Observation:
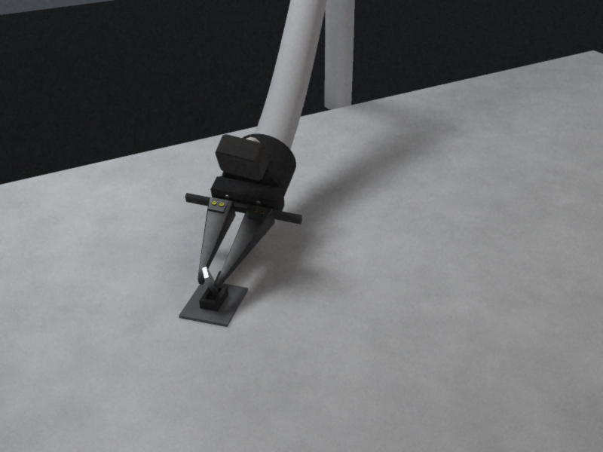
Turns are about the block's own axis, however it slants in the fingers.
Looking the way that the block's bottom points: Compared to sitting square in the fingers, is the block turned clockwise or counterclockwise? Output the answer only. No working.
counterclockwise
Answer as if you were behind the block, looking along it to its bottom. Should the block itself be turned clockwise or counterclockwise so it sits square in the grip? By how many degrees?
32.4° clockwise
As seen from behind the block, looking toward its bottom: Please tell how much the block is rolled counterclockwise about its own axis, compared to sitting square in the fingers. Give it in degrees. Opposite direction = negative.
32.4
